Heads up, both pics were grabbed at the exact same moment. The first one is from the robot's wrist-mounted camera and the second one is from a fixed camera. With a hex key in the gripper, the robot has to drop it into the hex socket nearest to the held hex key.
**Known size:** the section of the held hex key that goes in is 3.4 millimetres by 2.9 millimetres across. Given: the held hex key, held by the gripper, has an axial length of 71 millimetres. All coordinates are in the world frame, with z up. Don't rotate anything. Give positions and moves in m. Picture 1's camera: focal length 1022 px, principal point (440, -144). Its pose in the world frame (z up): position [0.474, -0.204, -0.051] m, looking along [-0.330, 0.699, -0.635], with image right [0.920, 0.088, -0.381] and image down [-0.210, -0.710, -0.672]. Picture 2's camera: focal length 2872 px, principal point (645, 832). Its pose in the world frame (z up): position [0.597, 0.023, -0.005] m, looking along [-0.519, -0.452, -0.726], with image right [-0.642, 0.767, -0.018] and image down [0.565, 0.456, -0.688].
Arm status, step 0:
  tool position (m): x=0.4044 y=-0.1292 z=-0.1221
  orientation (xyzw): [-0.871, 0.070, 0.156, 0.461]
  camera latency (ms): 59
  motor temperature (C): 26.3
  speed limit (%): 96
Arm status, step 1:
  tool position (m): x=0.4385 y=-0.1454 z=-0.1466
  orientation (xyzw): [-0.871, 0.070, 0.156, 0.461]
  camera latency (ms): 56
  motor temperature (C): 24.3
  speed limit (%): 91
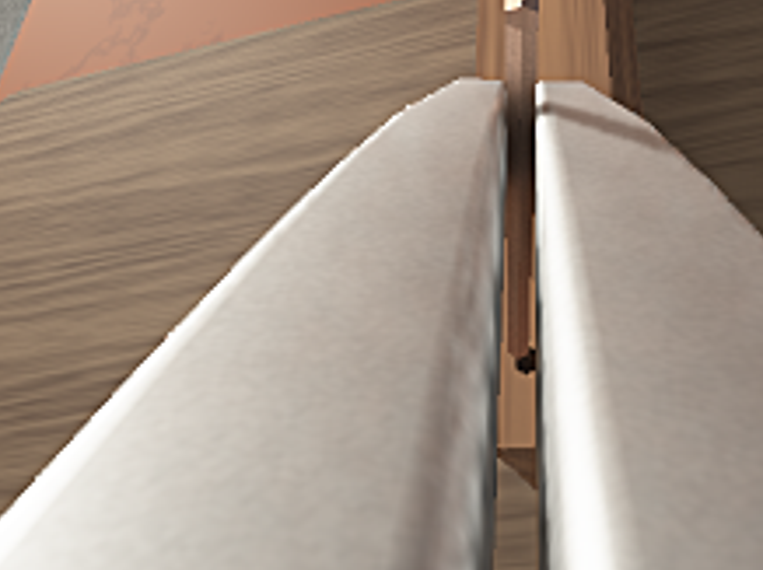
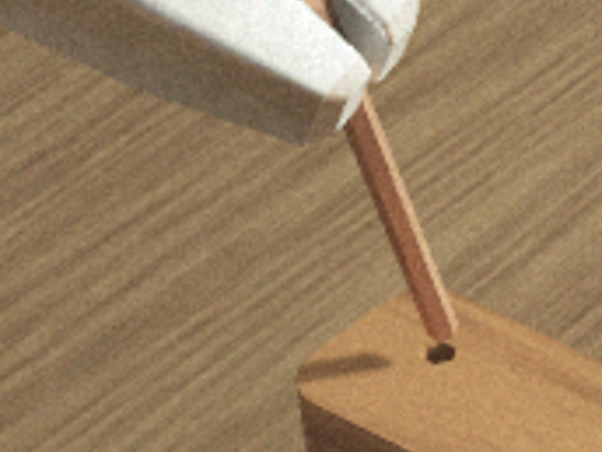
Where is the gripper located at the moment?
x=0.4385 y=-0.1454 z=-0.1466
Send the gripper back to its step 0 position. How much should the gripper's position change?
x=-0.0341 y=0.0162 z=0.0245
